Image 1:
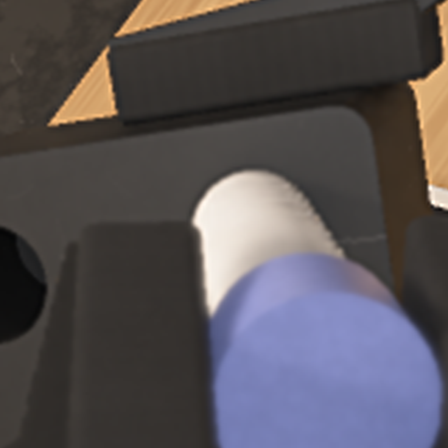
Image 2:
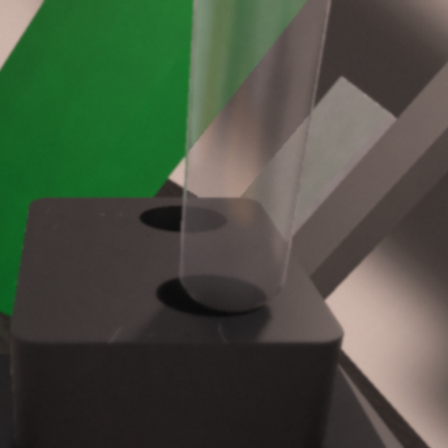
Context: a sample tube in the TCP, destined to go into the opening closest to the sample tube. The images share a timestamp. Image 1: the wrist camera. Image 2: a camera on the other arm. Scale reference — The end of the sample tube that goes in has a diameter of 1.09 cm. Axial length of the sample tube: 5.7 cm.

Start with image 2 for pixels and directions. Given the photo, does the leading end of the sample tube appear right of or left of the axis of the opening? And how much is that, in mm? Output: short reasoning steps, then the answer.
Tip at (231, 281), opening at (210, 294)
Gap along the axis ≈ 1.5 mm
Pushed straight in, it lands at (229, 295)
Its miss has a component of 18.6 px right
Scale that way ≈ 9.52 px/mm
Offset = 18.6 / 9.52 = 2.0 mm
=> right, 2.0 mm

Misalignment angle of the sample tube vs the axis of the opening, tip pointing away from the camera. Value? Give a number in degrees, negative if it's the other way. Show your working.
If it were straight, the sample tube would be seen about 69° from end-on
It's seen about 53° from end-on
Its rear end leans 69 - 53 = 16° toward the camera, so its tip points away from the camera
=> 16
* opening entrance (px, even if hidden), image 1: (258, 249)
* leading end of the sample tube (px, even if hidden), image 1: (253, 230)
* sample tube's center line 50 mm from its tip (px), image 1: (313, 371)
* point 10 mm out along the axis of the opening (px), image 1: (235, 270)
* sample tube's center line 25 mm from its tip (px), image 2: (256, 42)
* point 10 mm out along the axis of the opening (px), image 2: (219, 202)
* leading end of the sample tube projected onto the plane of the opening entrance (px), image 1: (256, 227)
